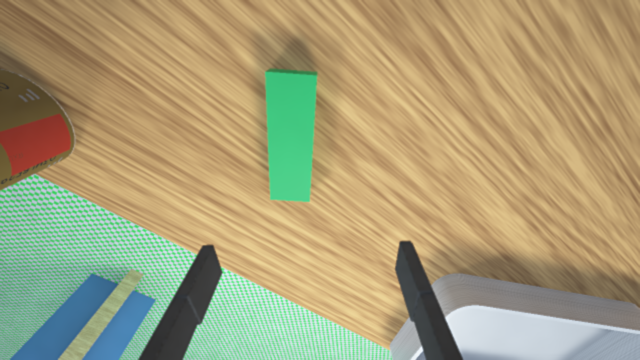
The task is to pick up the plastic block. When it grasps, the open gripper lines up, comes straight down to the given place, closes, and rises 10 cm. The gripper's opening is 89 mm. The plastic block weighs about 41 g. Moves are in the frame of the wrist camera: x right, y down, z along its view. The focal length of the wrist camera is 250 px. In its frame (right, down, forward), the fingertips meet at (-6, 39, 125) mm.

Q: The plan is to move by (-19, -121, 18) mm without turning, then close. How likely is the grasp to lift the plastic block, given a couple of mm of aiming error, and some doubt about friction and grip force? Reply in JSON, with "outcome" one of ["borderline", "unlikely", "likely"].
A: {"outcome": "unlikely"}
